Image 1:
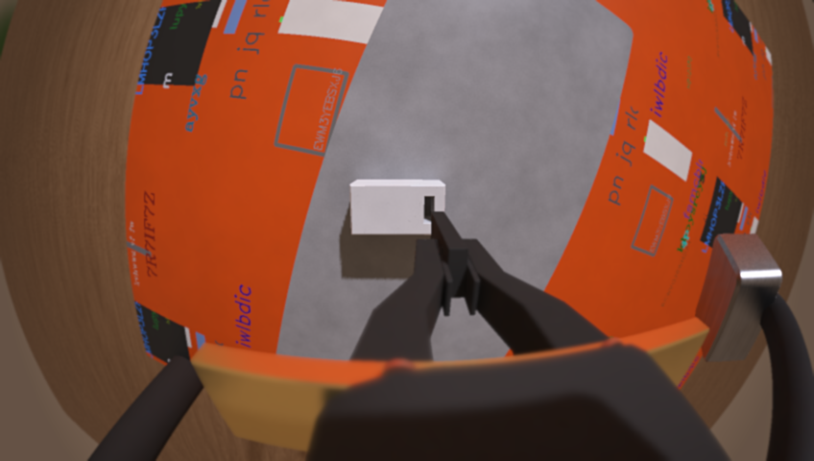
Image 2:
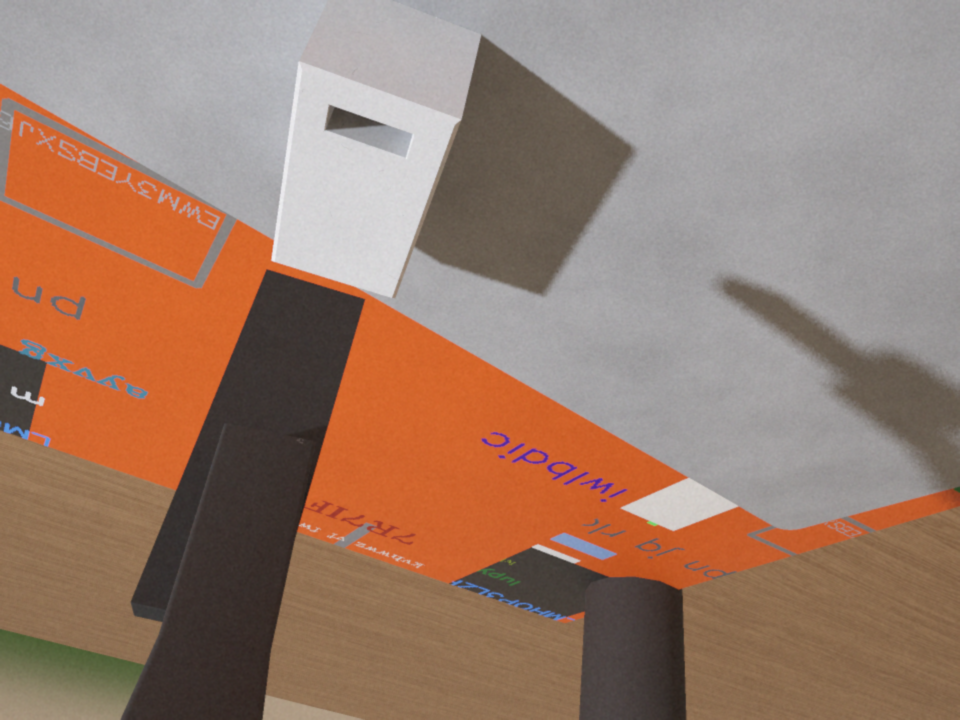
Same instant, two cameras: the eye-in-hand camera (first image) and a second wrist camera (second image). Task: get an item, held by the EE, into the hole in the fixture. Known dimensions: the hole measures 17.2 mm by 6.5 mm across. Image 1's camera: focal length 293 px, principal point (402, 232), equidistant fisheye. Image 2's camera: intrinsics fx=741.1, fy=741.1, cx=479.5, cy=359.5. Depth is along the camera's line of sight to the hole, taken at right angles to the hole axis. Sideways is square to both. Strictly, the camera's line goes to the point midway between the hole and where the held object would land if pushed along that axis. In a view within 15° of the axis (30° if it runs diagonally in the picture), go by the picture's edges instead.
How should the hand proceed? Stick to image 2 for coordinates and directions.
It's lined up and straight, so push it straight in.
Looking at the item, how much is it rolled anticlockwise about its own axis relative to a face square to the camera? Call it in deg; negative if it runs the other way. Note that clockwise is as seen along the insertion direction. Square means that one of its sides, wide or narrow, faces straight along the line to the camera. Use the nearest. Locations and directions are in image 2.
4
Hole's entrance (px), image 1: (429, 209)
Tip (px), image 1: (437, 228)
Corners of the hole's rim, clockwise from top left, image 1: (424, 196), (434, 196), (433, 223), (423, 223)
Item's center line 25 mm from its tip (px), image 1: (444, 243)
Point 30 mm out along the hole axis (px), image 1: (434, 221)
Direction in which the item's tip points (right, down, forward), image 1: [0.00, -0.27, 0.96]
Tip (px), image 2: (314, 294)
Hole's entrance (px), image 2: (368, 132)
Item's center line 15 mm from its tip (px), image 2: (289, 365)
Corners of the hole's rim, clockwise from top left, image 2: (329, 105), (413, 134), (405, 158), (325, 130)
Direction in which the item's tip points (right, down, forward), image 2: [0.13, -0.80, 0.58]
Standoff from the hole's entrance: 43.6 mm
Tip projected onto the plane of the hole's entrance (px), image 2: (369, 133)
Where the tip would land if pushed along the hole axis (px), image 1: (429, 210)
